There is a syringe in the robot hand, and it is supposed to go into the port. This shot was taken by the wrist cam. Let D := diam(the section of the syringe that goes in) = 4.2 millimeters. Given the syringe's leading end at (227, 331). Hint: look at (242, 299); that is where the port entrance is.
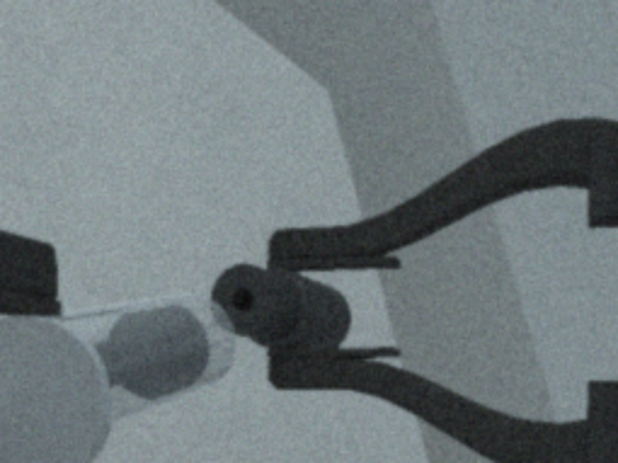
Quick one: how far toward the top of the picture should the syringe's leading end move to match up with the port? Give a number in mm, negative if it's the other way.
6.8

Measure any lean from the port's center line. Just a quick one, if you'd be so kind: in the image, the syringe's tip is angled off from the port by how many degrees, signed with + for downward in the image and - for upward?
-9°

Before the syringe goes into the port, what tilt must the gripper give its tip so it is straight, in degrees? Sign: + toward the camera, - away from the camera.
+7°

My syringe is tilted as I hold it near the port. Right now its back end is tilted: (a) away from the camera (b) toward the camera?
b

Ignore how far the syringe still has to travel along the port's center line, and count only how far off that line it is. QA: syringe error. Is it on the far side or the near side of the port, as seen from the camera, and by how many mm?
Near side, 7.2 mm
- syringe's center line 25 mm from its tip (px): (170, 347)
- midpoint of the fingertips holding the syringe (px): (40, 394)
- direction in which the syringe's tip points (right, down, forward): [0.29, -0.18, 0.94]
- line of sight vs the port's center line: 26 degrees
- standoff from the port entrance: 17.8 mm
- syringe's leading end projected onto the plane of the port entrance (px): (265, 339)
